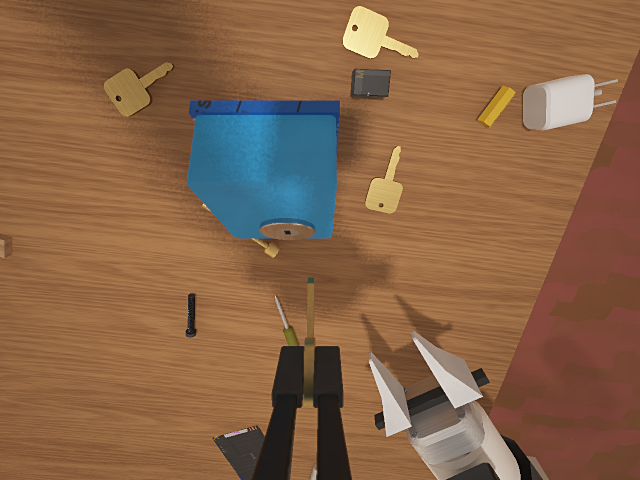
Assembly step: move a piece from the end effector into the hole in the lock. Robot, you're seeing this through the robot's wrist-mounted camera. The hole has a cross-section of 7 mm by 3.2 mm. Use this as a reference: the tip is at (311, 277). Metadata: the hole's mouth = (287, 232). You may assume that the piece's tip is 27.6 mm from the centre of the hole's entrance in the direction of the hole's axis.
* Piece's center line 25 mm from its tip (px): (310, 335)
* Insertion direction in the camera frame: [0.00, -0.95, 0.30]
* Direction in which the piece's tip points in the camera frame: [0.00, -0.95, 0.30]
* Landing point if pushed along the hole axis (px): (311, 220)
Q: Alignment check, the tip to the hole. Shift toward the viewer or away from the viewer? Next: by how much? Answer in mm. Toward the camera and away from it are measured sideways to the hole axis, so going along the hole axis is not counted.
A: Away, 19.7 mm
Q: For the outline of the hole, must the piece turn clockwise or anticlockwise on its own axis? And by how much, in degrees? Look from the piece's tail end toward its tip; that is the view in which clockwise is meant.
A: Unclear from this view: probably between 4.0° clockwise and 29.0° anticlockwise. A closer look or another angle would help.
